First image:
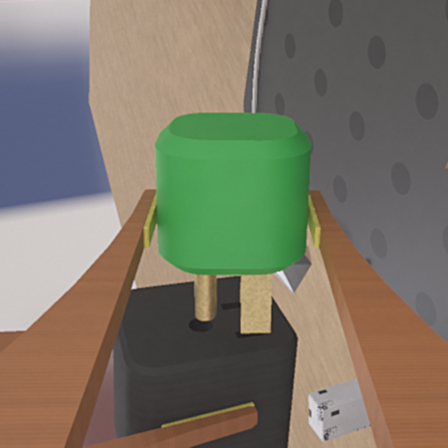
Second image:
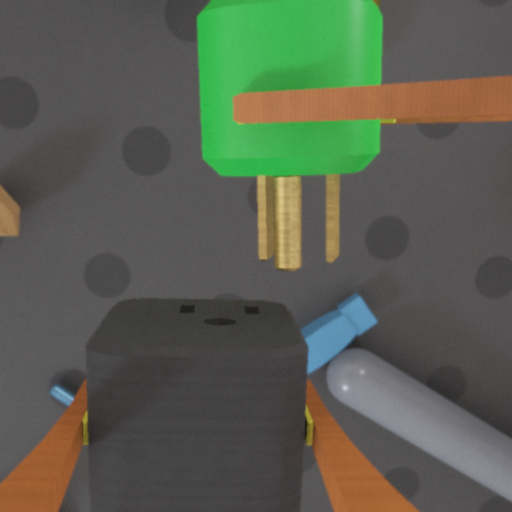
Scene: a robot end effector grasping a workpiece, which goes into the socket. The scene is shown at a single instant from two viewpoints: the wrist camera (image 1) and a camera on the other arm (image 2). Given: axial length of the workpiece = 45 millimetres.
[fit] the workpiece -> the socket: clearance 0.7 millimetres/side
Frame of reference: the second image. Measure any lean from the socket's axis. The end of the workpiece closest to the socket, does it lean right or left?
It leans right.
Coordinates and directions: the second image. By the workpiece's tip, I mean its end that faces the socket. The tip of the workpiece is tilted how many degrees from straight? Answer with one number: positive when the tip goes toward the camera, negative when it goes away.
-2°
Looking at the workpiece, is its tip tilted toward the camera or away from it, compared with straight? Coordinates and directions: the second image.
away
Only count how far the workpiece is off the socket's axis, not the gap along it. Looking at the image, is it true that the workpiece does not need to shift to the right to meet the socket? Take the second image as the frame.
Yes
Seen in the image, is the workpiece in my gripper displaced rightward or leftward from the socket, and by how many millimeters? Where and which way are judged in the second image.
Rightward, 14 mm
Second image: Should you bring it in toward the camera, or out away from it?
Out away from it
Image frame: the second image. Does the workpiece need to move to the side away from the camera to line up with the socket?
Yes
